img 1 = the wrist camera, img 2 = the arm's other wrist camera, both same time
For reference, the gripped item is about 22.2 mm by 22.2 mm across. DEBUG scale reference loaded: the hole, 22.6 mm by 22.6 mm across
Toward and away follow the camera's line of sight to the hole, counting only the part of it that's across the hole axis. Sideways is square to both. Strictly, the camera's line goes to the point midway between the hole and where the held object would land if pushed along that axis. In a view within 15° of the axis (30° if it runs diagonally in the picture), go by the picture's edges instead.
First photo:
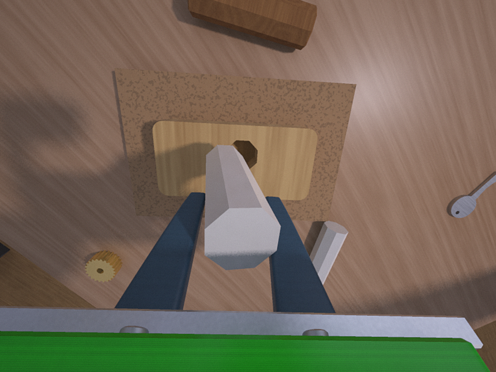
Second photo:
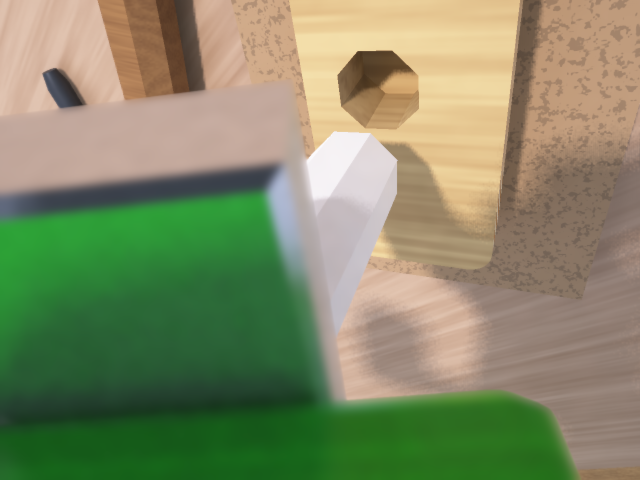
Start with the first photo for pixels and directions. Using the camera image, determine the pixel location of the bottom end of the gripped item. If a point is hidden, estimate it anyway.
[224, 162]
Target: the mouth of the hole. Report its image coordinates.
[242, 155]
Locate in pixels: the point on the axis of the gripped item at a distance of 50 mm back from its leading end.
[233, 201]
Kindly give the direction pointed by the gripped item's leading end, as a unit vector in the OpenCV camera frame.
[-0.18, -0.39, 0.90]
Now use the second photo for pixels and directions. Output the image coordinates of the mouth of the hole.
[377, 91]
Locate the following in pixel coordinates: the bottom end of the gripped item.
[353, 174]
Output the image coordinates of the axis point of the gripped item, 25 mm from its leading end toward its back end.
[323, 223]
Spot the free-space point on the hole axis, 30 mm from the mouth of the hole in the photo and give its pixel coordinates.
[343, 148]
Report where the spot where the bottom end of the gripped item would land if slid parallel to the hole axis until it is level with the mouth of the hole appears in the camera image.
[378, 128]
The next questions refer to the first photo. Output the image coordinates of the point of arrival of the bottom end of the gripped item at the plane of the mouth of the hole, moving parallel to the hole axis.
[226, 154]
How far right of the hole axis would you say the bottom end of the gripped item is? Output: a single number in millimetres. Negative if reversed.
-11
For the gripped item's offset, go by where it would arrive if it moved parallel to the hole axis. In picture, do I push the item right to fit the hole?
Yes
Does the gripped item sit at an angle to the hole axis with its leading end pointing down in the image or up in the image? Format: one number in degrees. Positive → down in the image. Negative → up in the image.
-4
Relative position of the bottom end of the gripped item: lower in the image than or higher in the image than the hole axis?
Higher
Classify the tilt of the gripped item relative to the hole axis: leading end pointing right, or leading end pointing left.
Left
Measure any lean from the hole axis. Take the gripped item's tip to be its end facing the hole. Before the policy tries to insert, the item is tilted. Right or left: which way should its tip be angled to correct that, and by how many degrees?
Right, 8 degrees
